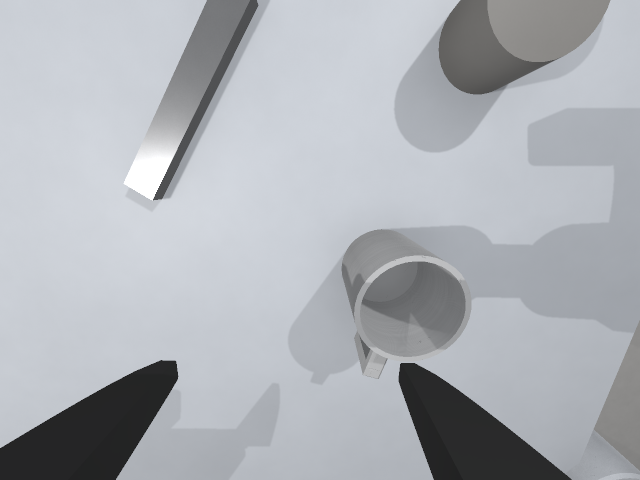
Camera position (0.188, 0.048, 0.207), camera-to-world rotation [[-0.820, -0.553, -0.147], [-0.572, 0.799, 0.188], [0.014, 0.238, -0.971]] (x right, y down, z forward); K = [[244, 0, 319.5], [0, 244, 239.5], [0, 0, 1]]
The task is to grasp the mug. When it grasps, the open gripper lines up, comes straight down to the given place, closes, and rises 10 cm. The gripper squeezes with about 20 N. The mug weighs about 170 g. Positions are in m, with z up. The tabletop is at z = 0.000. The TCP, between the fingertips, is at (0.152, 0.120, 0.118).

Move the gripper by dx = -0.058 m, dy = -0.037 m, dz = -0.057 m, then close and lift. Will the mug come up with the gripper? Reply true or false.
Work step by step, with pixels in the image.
Open fingertips: (330, 306) and (473, 308)
Their height above the table: 0.061 m
Way in: clear.
The fingers overlap it by 0.015 m from their tips.
Width at the pads: 0.069 m
Once gripped, the pads press on it head-on.
Weight: about 170 g
Center of mass: (388, 289), 0.001 m horizontally from the middle of where it's gripped
The pads can hold that.
Answer: true

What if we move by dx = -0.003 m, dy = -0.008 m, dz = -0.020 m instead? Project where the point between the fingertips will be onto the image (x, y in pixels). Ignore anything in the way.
(308, 331)

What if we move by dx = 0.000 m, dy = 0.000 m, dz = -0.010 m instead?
(291, 353)

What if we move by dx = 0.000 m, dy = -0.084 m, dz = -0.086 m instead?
(367, 195)

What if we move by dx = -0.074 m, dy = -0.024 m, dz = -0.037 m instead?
(420, 353)
